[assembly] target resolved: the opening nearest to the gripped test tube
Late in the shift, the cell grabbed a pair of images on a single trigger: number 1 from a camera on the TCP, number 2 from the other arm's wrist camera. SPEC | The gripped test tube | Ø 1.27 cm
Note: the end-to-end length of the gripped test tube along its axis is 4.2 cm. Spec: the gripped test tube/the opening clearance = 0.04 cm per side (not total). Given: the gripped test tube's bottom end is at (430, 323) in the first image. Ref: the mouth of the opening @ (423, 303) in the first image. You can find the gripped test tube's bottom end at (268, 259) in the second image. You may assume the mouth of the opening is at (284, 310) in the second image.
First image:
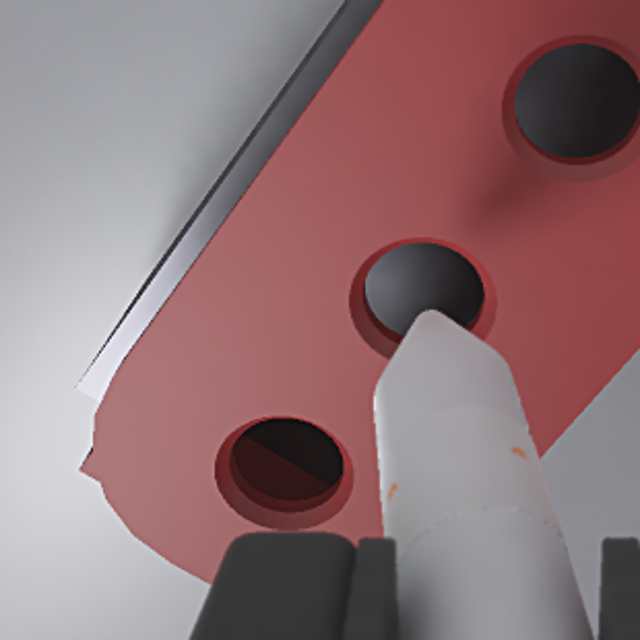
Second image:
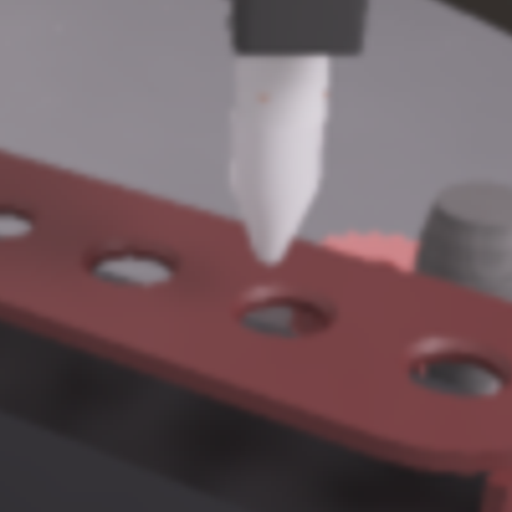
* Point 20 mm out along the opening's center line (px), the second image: (294, 188)
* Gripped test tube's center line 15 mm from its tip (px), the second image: (275, 159)
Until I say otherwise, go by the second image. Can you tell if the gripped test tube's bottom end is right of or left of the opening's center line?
Left
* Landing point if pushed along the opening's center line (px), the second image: (265, 306)
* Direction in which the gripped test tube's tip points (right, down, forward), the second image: [0.00, 0.90, 0.44]
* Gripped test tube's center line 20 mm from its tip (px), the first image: (458, 466)
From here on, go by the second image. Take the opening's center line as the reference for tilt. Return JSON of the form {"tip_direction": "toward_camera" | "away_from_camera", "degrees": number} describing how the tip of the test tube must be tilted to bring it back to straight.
{"tip_direction": "away_from_camera", "degrees": 10}
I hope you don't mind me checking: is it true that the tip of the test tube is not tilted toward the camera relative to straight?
No
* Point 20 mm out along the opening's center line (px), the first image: (408, 427)
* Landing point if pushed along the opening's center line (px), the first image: (434, 281)
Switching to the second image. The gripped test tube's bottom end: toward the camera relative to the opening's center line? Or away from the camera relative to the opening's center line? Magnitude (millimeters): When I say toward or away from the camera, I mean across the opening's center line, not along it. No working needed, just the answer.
1 mm away
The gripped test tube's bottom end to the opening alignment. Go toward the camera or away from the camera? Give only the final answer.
Toward
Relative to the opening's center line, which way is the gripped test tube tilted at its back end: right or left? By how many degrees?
1 deg left
